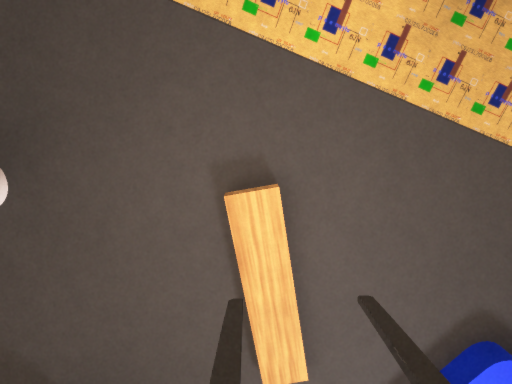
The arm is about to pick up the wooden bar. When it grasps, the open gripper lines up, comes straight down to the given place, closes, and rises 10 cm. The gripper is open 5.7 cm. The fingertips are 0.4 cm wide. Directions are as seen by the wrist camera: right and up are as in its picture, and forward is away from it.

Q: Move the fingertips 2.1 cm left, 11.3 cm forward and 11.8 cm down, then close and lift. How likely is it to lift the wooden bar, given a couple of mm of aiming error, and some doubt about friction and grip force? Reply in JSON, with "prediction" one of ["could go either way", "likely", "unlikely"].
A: {"prediction": "unlikely"}

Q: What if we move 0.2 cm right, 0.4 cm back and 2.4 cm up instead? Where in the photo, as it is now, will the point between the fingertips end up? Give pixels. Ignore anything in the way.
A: (306, 253)

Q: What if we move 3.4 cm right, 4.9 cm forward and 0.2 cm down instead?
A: (335, 270)

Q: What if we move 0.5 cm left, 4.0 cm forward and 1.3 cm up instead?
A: (281, 253)

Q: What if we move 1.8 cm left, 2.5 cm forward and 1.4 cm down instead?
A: (263, 303)

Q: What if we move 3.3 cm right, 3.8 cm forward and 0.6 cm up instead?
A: (340, 264)

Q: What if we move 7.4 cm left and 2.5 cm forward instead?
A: (169, 280)

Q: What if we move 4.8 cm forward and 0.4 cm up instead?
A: (287, 263)
